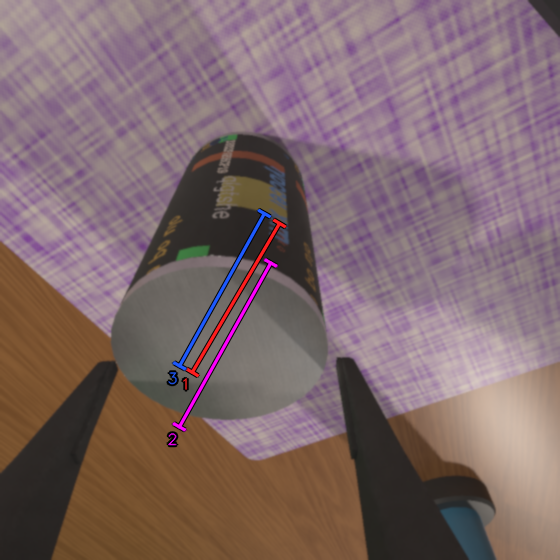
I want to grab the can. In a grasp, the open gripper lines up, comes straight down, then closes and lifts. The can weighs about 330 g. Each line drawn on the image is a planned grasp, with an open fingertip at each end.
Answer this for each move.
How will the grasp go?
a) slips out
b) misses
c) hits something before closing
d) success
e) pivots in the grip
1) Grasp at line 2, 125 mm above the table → b
